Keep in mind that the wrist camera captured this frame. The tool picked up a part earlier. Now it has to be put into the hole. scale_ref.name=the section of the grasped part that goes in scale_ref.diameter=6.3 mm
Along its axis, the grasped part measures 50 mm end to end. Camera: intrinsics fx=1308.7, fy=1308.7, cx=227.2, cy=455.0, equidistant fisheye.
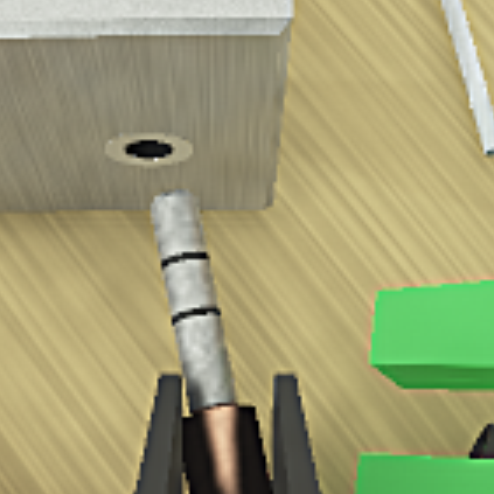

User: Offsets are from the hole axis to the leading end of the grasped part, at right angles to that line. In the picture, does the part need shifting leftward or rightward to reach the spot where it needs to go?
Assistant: It needs shifting leftward.
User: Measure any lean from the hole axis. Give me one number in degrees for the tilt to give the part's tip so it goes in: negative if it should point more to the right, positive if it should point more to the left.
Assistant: -11°
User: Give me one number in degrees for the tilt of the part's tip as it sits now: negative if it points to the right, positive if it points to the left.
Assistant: +11°
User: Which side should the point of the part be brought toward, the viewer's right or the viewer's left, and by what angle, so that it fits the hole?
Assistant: The viewer's right, 11°
